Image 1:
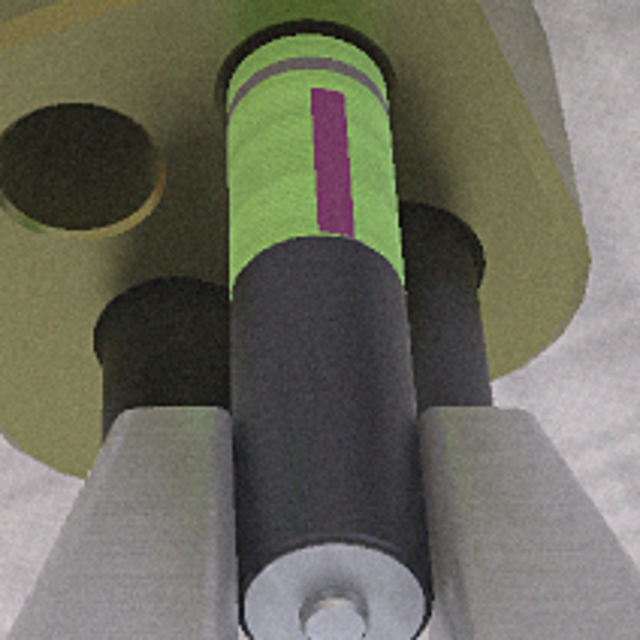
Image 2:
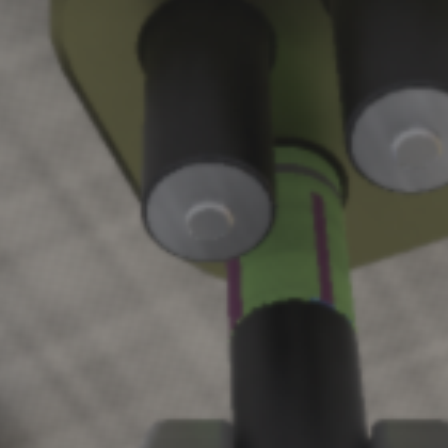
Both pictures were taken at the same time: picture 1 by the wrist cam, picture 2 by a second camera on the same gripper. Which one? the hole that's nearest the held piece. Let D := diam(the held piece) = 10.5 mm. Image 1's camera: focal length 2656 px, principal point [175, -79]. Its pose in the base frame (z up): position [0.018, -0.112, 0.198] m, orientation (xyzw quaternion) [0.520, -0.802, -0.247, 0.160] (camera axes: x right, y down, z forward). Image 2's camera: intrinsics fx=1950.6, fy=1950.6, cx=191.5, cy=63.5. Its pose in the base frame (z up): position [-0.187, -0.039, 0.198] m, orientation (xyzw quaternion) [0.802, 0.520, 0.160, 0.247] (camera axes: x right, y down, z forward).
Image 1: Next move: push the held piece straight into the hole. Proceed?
Yes. It's lined up and straight, so push it straight in.
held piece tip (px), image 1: [306, 95]
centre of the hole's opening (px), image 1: [305, 92]
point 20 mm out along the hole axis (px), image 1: [319, 299]
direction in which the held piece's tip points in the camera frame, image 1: [0.01, -0.55, 0.83]
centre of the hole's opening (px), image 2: [282, 189]
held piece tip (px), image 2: [281, 190]
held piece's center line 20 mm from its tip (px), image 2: [293, 344]
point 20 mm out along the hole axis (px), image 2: [291, 340]
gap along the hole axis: 0.02 cm
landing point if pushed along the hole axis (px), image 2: [281, 189]
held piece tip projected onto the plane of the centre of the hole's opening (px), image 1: [306, 93]
